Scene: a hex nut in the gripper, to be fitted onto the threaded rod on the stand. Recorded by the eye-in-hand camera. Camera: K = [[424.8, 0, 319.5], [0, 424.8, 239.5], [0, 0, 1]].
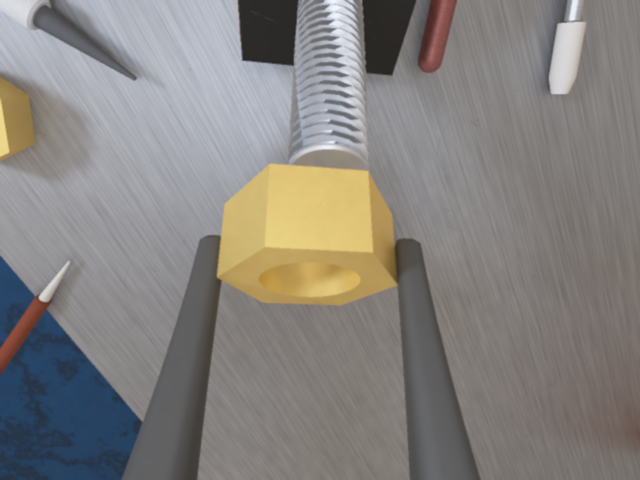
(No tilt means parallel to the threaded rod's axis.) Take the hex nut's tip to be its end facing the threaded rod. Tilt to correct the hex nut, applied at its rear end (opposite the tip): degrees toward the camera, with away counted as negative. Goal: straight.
2°
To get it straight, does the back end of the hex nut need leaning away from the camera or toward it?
Toward the camera
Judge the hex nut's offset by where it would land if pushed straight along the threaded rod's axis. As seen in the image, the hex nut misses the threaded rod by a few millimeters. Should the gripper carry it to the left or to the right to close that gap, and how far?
To the right, 4.8 mm
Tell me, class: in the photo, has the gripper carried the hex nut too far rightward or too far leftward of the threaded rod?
It has carried it too far leftward.
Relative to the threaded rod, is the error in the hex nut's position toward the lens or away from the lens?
Toward the lens
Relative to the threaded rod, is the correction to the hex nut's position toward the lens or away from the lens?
Away from the lens
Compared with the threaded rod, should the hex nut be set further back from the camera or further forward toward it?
Further back
